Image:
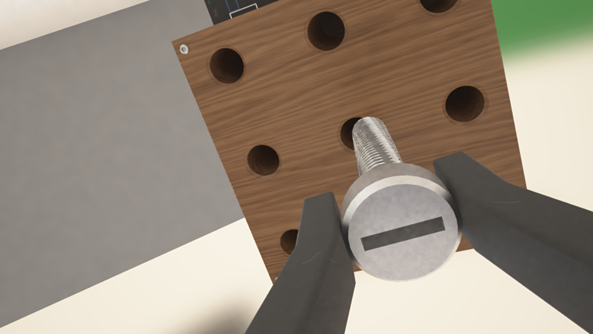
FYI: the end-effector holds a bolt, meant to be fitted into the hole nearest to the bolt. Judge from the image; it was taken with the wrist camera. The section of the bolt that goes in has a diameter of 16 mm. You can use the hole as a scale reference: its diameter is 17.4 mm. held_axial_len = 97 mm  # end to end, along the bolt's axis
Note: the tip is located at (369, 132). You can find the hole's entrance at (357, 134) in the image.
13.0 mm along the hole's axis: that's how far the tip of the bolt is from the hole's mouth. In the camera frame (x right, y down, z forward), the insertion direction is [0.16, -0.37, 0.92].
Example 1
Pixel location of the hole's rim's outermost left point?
(340, 133)

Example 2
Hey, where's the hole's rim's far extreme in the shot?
(356, 151)

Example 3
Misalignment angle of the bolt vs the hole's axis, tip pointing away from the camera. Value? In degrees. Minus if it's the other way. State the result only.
2

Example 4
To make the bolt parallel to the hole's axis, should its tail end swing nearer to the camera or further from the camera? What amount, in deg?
further, 2 degrees

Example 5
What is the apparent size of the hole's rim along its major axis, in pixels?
36 px

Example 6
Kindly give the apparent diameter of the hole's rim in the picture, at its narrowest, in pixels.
33 px

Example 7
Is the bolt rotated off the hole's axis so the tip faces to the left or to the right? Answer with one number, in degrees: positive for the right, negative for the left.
-5

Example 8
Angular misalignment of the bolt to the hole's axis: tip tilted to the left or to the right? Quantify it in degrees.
left, 5 degrees

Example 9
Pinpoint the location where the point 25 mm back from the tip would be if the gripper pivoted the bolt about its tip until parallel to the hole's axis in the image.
(368, 150)

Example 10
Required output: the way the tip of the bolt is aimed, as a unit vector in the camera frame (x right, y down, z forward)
[0.07, -0.34, 0.94]

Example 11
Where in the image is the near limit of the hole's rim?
(358, 117)

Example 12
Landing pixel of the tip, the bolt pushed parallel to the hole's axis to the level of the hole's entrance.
(369, 124)

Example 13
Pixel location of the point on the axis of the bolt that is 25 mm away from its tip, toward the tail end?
(374, 148)

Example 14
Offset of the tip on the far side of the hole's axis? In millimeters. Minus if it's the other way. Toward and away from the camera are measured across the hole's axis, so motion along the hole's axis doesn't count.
-5.6

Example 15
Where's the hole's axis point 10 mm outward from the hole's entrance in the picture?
(356, 141)
